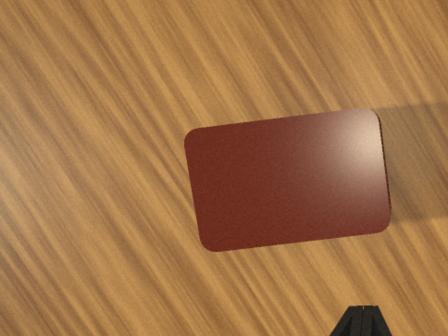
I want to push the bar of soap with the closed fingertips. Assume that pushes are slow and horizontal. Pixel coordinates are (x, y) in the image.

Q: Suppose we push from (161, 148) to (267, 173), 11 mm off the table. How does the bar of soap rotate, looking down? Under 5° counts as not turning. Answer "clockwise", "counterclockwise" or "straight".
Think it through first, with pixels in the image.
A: In the image, it goes mostly right.
The center of mass is at (293, 178).
The push's line passes through the center of mass.
Pushing right, through the center of mass, slides it with almost no turn.
Answer: straight
